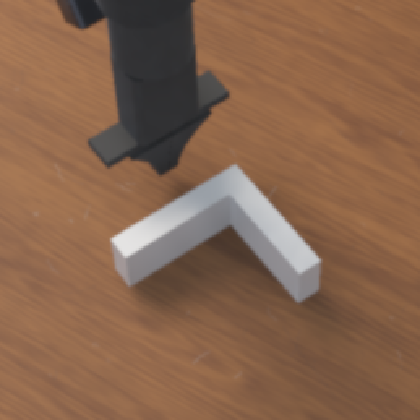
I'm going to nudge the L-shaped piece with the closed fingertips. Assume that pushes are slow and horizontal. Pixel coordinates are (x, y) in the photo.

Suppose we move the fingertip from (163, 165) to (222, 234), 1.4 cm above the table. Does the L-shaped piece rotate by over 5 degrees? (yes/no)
no
